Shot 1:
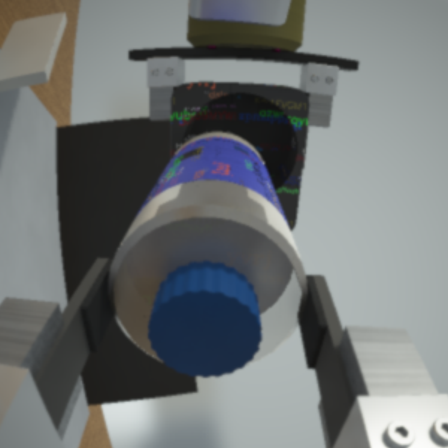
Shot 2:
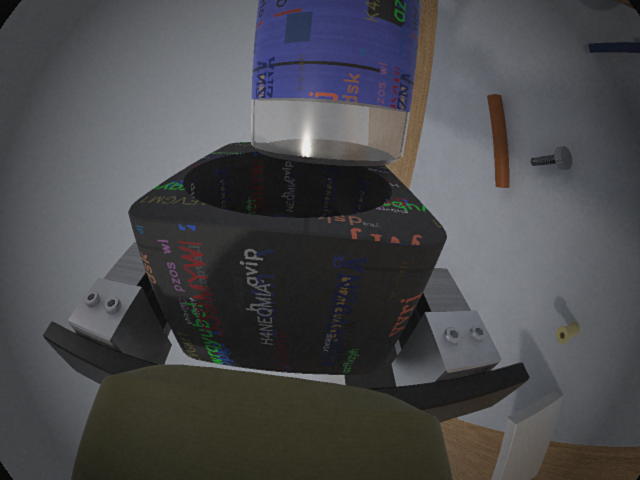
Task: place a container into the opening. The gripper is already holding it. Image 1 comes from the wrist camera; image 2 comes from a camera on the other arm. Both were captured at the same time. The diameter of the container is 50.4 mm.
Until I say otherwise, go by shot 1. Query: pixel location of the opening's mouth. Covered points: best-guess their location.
(240, 149)

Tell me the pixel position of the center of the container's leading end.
(216, 180)

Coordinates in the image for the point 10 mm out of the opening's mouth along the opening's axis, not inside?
(239, 153)

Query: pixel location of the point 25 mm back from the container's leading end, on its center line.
(215, 195)

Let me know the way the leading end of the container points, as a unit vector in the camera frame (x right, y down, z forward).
[-0.08, -0.56, 0.83]

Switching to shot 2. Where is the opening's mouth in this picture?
(288, 171)

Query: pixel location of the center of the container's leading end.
(327, 148)

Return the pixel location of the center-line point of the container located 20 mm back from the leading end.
(331, 90)

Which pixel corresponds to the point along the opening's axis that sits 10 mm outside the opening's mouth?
(291, 136)

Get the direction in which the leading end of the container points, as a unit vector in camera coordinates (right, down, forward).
[-0.08, 0.84, 0.54]

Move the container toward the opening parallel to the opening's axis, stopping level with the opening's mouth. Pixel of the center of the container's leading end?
(325, 162)

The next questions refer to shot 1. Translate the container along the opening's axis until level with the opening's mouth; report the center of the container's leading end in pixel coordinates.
(217, 177)

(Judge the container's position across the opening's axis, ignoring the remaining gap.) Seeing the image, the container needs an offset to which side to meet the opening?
The right

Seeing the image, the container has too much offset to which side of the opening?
The left

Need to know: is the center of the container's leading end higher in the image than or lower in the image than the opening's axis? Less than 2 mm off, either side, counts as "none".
Lower

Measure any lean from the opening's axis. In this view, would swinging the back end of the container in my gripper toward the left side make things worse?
No

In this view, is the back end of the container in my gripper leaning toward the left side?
No
